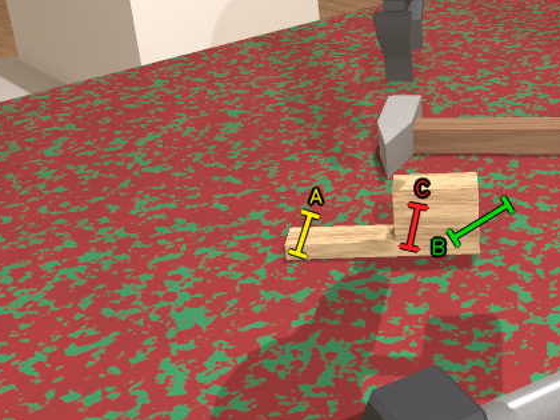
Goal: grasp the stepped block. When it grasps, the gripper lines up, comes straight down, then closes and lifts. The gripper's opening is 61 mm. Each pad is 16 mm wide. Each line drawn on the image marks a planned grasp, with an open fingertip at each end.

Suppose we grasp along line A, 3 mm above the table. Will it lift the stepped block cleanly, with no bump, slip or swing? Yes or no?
No
